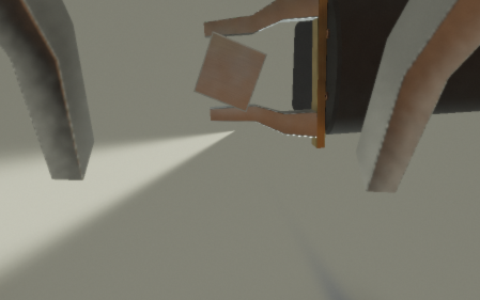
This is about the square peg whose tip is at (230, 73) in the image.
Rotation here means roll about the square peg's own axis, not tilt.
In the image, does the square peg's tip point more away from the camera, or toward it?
toward

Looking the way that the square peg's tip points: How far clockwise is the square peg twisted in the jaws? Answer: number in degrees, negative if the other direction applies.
-23.9
